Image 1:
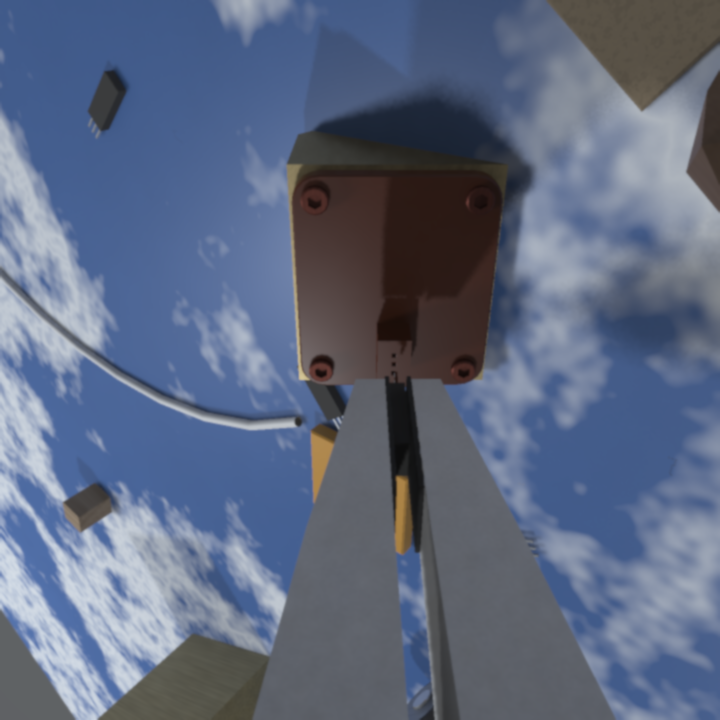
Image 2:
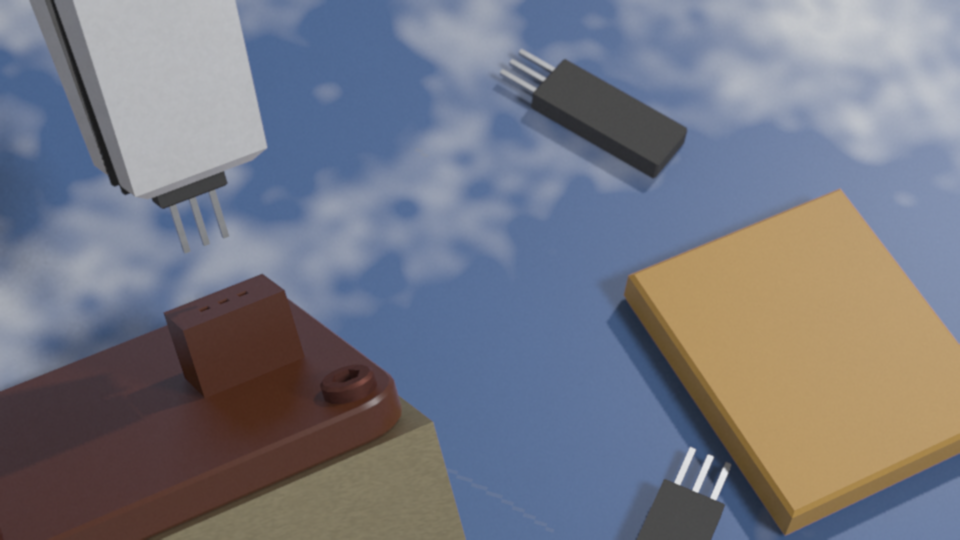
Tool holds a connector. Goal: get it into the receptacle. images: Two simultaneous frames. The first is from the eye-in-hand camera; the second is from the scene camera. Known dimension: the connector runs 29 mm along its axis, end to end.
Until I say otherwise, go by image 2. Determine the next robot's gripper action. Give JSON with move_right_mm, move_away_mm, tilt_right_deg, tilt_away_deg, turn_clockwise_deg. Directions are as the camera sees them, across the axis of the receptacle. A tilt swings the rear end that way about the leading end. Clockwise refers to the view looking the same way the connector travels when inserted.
{"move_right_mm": -0.1, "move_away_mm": 0.0, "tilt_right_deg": 0, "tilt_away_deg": 1, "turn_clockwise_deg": 0}
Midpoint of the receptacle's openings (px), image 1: x=393, y=364
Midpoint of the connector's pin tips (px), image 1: x=395, y=381
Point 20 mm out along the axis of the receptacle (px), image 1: x=398, y=412
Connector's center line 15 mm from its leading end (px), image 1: x=397, y=419
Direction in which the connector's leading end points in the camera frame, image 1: [0.01, -0.52, 0.85]
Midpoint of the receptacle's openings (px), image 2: x=223, y=301
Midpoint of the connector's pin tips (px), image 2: x=206, y=244
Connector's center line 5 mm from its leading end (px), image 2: x=194, y=206
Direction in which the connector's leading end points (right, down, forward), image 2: [0.23, 0.90, 0.37]
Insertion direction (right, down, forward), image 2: [0.23, 0.90, 0.36]
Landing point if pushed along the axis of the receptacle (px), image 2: x=224, y=301
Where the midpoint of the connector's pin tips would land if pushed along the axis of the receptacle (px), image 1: x=393, y=364
